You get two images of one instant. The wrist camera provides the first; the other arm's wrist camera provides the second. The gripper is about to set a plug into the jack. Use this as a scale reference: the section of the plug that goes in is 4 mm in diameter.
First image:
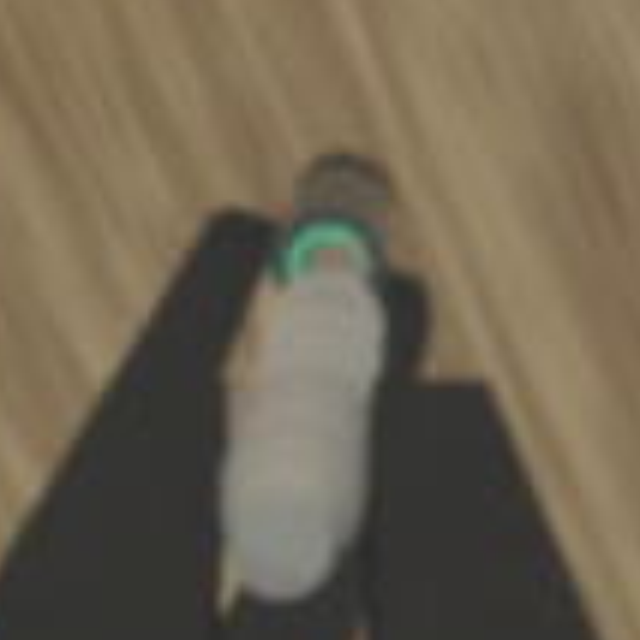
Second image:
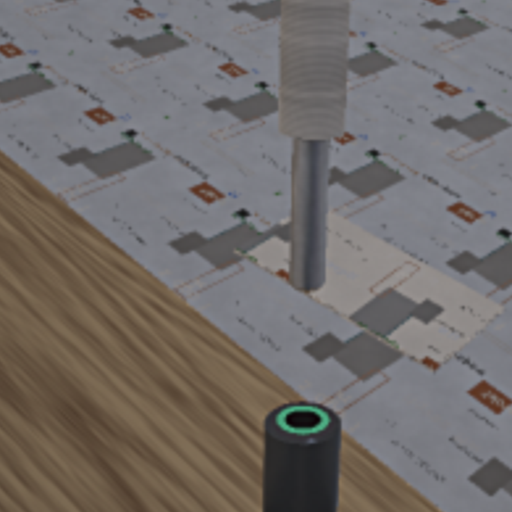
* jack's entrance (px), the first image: (328, 265)
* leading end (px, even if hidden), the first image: (337, 265)
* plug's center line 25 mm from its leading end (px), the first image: (319, 356)
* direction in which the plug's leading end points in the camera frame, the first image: [-0.06, 0.00, 1.00]
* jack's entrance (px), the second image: (303, 419)
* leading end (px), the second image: (306, 287)
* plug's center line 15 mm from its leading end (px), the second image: (310, 158)
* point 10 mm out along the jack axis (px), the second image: (305, 340)
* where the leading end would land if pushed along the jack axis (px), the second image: (303, 404)
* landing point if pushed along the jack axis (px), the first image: (345, 223)
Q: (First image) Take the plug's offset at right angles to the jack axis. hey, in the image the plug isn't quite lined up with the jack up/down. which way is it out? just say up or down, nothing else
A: up
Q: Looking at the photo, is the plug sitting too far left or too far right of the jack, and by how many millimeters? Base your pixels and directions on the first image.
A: Too far right, 1.3 mm
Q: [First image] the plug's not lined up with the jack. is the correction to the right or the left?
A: to the left
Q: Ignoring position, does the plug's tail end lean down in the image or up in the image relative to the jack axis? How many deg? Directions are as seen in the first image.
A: 0.0°
